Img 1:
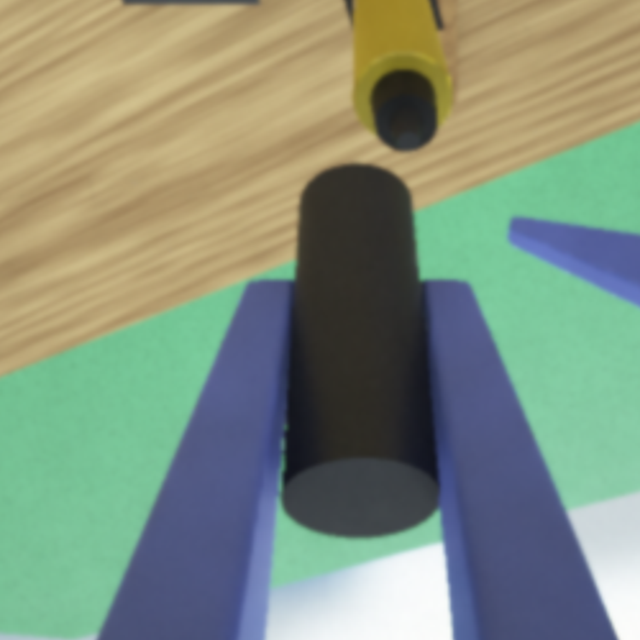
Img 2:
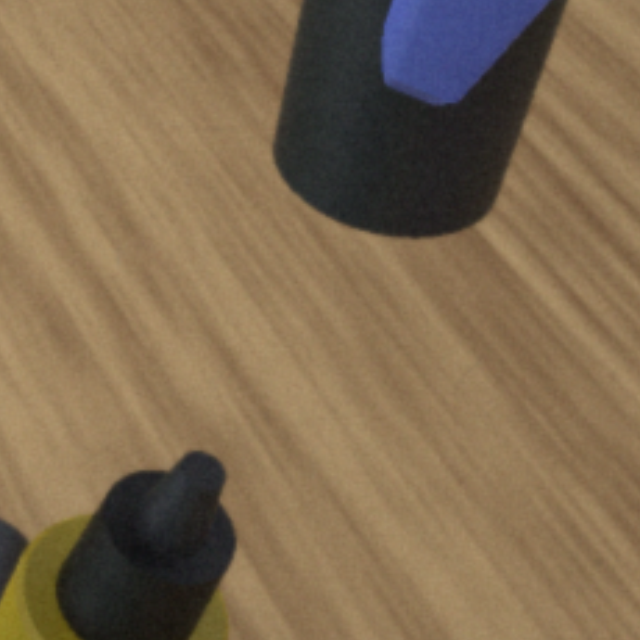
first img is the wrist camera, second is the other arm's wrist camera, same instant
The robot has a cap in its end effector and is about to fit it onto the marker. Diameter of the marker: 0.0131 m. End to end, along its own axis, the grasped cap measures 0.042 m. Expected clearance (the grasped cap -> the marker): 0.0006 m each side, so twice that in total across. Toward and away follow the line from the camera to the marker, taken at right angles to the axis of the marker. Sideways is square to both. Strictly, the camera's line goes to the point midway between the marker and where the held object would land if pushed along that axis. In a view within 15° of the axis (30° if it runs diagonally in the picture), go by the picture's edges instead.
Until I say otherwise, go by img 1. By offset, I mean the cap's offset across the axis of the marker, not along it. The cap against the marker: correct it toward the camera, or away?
away
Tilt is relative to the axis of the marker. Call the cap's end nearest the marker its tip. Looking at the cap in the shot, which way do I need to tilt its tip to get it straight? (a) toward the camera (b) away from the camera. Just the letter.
b
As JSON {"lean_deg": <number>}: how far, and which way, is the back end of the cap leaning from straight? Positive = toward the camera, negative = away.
{"lean_deg": -14}
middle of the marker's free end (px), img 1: (408, 142)
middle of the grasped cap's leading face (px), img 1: (355, 203)
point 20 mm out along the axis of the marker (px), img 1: (416, 201)
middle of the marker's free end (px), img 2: (203, 469)
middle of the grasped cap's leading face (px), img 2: (384, 168)
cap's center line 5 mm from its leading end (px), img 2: (401, 108)
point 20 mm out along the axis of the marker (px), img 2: (308, 291)
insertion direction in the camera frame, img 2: [-0.36, 0.63, 0.69]
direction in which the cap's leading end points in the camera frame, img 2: [-0.13, 0.68, 0.73]
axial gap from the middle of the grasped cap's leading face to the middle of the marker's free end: 25.7 mm
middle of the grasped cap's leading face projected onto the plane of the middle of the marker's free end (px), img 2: (246, 402)
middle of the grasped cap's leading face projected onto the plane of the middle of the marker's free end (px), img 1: (356, 126)
